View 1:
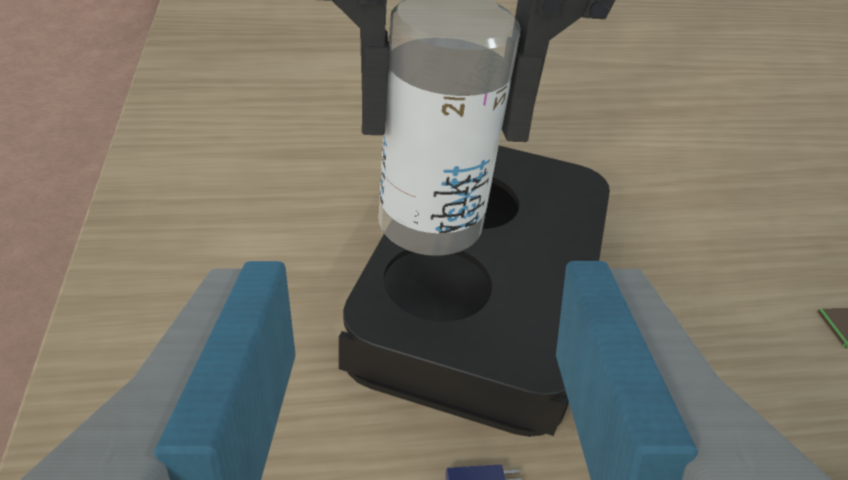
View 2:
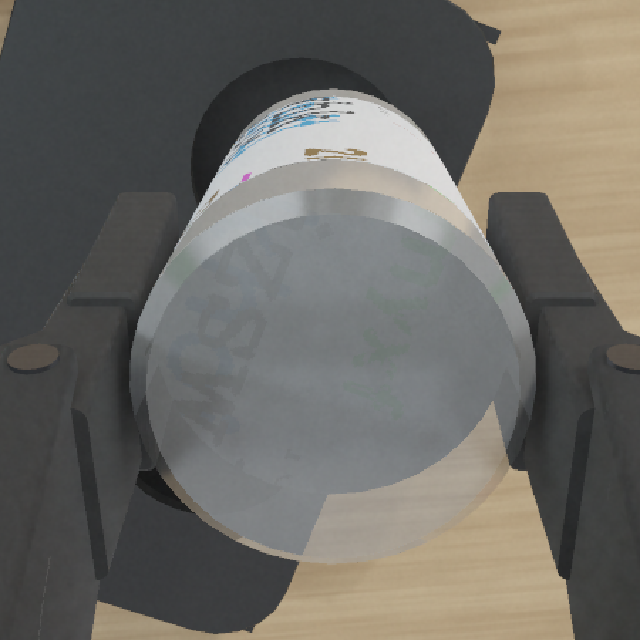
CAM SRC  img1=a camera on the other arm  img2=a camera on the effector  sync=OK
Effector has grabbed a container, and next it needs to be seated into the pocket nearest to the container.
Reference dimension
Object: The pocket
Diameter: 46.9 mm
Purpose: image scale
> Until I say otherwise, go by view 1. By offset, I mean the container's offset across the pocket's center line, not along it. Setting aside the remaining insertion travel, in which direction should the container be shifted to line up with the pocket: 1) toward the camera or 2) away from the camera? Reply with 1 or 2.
2
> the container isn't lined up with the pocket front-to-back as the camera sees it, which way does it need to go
back, away from the camera
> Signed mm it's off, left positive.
6.4 mm
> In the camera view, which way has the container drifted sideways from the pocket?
To the left
